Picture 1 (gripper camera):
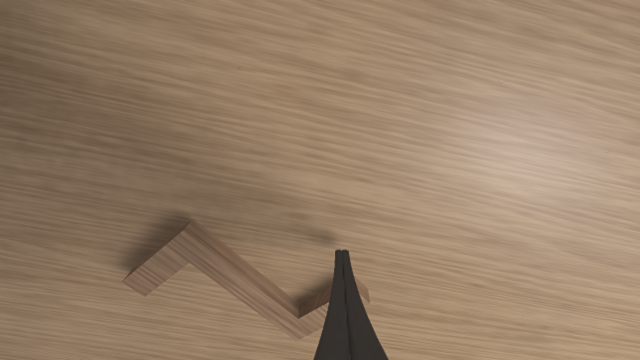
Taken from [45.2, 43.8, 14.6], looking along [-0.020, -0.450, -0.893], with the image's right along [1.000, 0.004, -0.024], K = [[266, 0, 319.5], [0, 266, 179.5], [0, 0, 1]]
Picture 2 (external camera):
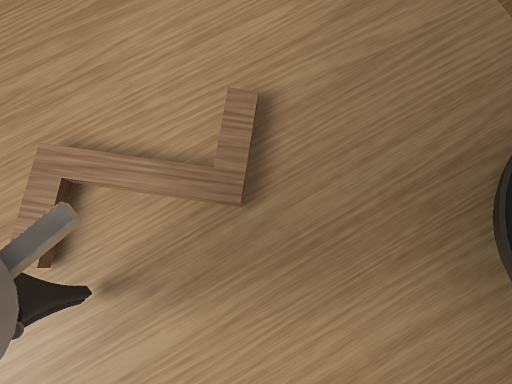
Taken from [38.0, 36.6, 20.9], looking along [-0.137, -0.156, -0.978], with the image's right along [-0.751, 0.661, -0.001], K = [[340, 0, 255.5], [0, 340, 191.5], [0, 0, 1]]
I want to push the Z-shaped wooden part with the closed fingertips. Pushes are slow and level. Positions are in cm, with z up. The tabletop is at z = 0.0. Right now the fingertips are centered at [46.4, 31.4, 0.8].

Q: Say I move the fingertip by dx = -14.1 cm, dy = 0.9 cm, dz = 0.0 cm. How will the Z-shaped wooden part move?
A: It slides, and turns counterclockwise by about 15° (seen from above).

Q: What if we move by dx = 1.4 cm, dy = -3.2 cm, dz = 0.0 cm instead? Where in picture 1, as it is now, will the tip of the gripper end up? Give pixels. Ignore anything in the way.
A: [358, 287]
